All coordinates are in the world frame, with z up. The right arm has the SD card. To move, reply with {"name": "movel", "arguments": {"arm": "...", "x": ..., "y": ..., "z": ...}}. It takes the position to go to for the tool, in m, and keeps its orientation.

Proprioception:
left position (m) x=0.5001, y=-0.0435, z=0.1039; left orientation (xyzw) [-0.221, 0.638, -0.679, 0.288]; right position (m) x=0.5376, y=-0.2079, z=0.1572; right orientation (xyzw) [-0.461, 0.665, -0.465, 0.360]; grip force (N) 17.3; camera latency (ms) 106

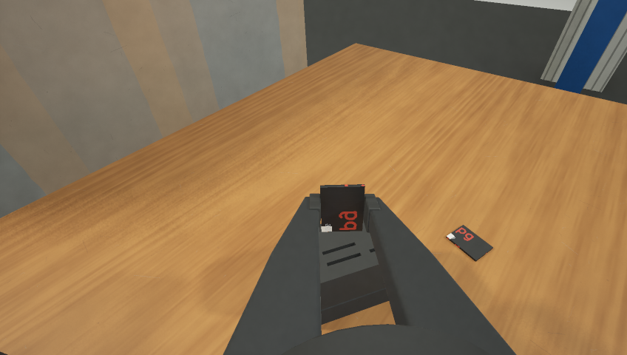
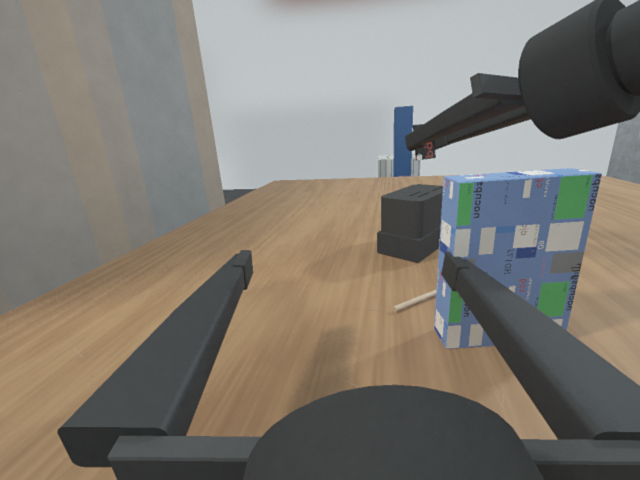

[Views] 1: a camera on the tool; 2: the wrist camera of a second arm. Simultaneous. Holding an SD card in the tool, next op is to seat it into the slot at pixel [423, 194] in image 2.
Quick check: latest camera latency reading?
106 ms

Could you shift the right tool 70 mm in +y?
{"name": "movel", "arguments": {"arm": "right", "x": 0.5376, "y": -0.1379, "z": 0.1572}}
